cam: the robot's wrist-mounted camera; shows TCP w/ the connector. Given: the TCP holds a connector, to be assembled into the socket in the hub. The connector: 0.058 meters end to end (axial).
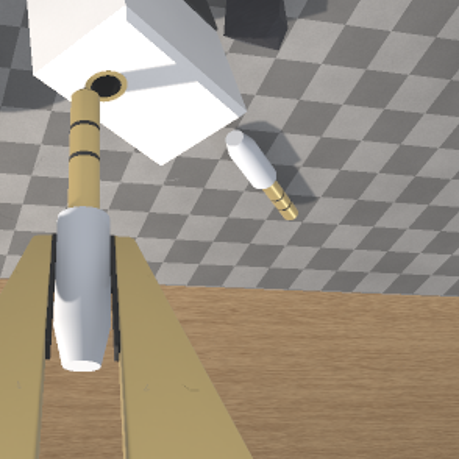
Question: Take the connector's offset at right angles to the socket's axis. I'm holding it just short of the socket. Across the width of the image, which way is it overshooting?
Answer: To the left.

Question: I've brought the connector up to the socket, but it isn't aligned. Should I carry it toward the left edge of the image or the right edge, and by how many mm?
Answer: The right edge, 4.9 mm

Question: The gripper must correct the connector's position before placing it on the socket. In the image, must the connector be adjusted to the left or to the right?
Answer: To the right

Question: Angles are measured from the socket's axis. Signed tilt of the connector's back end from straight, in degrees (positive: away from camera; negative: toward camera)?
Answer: +9°

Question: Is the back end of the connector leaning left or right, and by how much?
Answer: Left, 8°

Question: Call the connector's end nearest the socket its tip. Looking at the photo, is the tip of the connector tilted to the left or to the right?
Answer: To the right.
